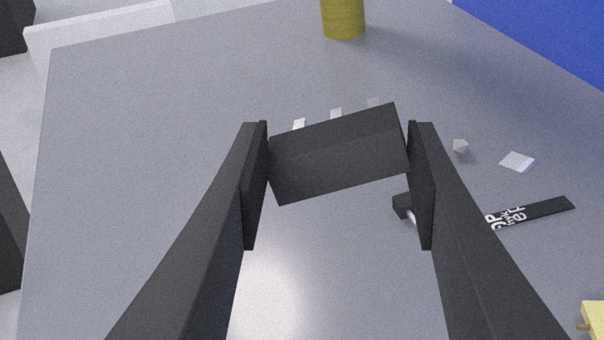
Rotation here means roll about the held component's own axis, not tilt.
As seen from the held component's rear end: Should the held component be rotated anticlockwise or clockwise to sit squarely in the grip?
clockwise
